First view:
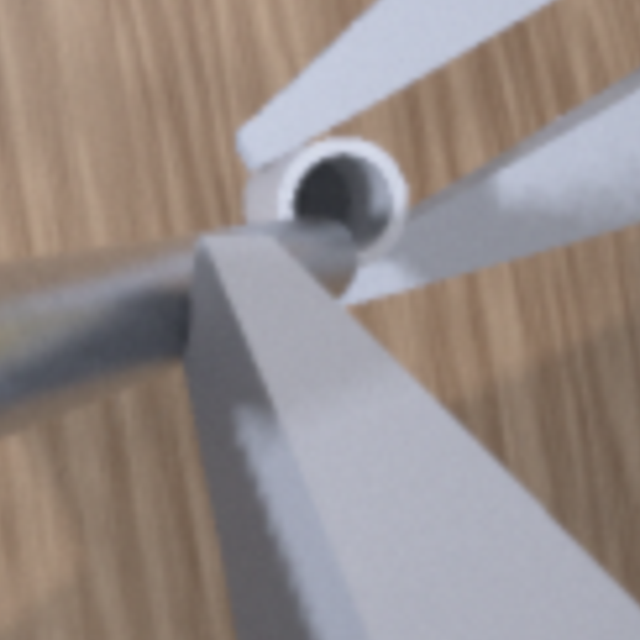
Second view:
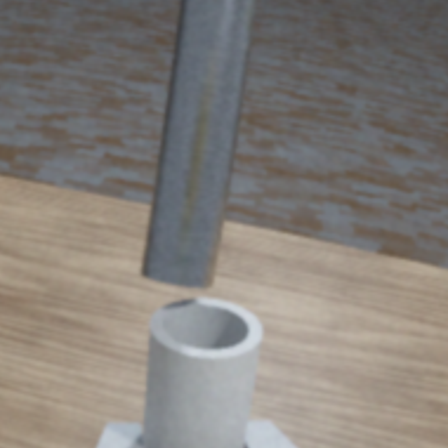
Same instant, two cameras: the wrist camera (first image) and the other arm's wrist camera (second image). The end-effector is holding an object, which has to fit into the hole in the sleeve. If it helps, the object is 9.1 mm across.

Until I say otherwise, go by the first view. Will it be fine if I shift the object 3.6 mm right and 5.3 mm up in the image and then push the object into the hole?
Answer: Not yet. Swing the object's tail end 20° right, pivoting on its tip. Then make that move, and slide it straight in.
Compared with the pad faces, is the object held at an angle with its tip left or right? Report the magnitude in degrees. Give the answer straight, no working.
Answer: right, 29°
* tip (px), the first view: (312, 261)
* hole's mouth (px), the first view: (342, 205)
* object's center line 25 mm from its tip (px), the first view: (252, 278)
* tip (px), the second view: (176, 279)
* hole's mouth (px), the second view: (206, 326)
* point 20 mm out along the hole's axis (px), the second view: (220, 164)
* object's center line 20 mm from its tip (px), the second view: (202, 115)
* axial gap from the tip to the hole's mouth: 3.2 mm
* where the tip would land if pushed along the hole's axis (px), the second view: (174, 302)
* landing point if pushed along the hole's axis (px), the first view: (307, 259)
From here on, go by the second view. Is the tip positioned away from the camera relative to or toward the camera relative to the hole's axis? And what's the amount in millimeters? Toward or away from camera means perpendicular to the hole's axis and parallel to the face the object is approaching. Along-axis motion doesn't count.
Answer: away, 4.9 mm
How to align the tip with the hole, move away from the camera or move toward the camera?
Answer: toward
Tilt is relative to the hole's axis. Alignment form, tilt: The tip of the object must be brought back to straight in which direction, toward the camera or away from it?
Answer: The tip must be brought back 19° away from the camera.
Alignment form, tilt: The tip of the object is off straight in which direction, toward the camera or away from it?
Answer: The tip is off straight by 19° toward the camera.
